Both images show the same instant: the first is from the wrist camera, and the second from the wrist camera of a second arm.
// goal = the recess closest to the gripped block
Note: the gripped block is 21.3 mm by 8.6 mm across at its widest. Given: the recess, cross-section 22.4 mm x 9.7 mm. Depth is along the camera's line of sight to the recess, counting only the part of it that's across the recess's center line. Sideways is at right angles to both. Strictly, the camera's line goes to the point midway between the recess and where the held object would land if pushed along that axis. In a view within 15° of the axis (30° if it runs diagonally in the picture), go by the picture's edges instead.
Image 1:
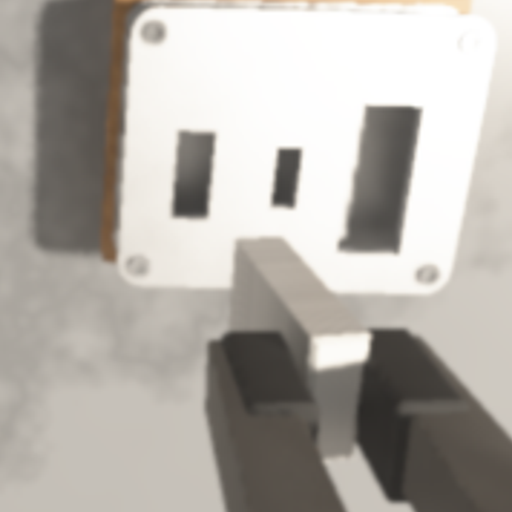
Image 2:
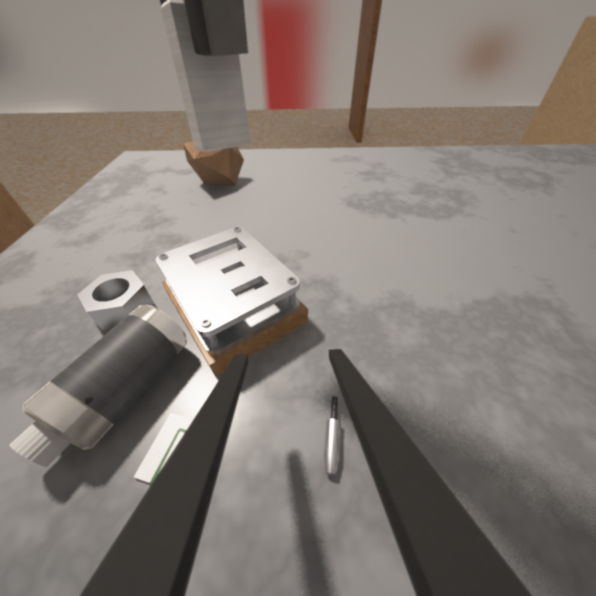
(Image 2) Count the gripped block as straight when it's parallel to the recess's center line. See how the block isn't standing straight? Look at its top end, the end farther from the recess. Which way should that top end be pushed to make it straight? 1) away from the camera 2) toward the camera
2

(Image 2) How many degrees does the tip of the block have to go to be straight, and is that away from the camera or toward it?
8°, away from the camera

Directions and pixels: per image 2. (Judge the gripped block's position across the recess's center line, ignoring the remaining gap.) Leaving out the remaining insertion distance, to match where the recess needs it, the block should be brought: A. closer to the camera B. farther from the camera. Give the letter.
A

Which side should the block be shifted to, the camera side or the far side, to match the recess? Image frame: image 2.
The camera side, 1.2 mm.

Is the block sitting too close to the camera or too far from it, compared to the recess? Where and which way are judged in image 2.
Too far
